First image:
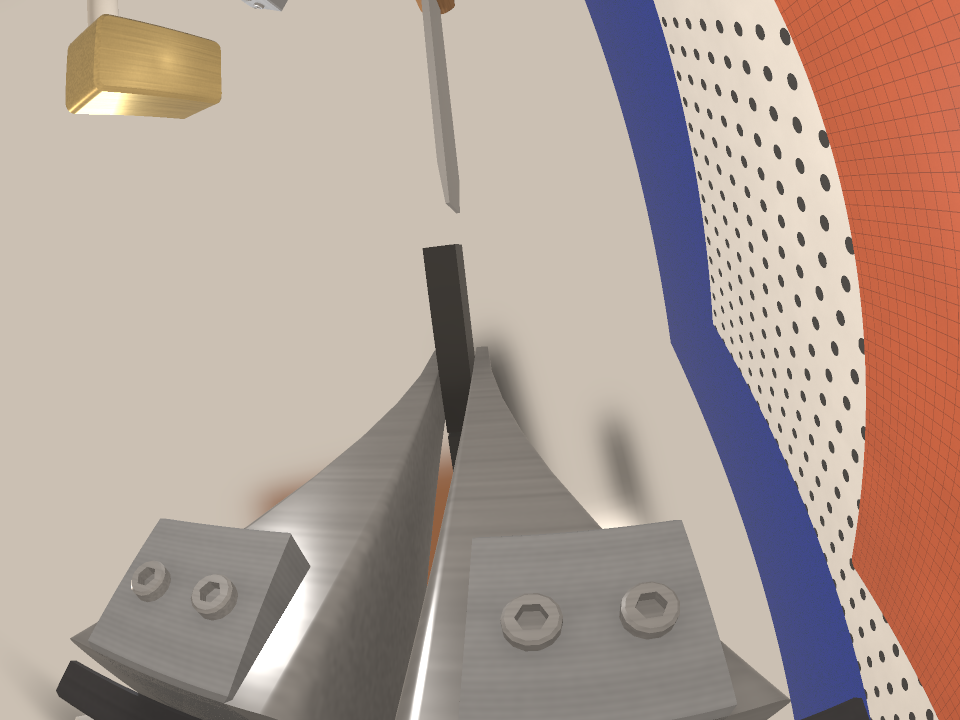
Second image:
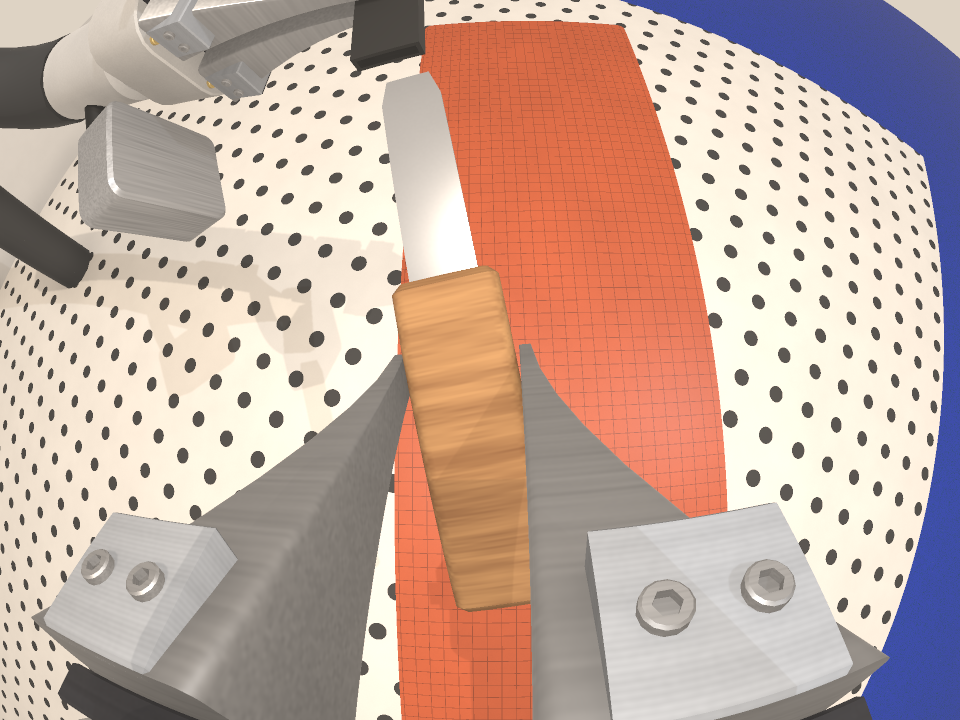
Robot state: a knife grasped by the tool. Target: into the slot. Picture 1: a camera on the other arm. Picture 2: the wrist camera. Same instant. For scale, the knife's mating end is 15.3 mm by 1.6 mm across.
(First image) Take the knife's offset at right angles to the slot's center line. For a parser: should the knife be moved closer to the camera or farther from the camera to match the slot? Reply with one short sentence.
It should be moved closer to the camera.
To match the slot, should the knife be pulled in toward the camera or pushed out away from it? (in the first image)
Pulled in
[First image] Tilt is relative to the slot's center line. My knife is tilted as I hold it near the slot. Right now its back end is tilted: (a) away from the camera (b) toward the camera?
a
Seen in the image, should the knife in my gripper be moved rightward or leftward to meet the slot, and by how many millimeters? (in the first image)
Leftward, 2.6 mm
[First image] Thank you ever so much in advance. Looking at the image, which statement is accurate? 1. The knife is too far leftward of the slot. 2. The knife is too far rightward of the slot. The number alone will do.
2
